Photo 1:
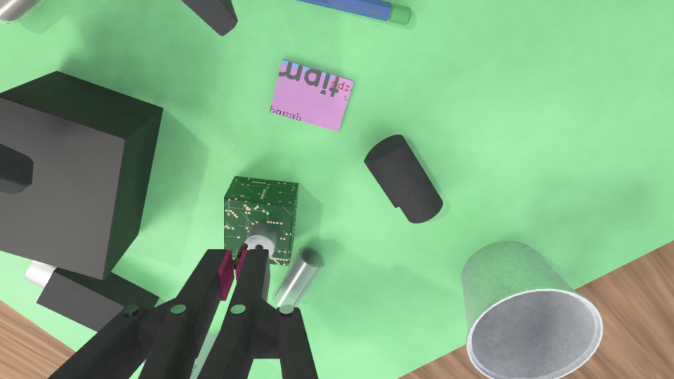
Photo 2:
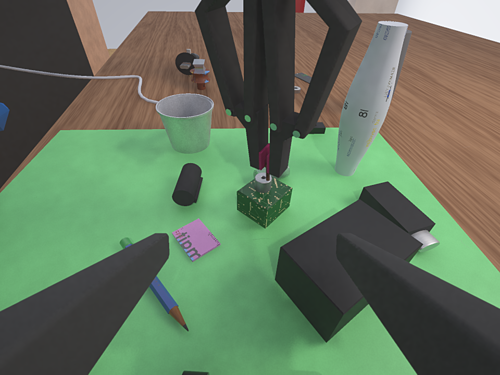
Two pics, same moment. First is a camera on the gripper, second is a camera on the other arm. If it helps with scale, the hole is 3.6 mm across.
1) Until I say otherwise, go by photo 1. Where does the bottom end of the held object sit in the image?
(244, 245)

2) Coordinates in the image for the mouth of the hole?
(259, 248)

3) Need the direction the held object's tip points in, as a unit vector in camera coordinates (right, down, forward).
[0.00, -0.38, 0.92]

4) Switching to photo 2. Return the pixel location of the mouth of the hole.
(263, 177)

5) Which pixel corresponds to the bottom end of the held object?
(267, 179)

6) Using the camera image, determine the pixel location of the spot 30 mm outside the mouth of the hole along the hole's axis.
(265, 145)

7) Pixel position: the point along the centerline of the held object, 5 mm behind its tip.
(267, 175)

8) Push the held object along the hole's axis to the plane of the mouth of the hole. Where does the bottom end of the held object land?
(267, 182)

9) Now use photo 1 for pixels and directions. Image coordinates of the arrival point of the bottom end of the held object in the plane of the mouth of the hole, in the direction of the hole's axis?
(245, 242)

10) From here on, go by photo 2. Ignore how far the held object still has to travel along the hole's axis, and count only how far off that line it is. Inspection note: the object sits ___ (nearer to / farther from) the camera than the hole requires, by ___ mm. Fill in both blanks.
Nearer to, 5.2 mm

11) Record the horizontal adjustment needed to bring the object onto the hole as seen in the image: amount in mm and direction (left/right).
3.6 mm left

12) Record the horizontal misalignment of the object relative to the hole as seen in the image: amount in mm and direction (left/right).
3.6 mm right
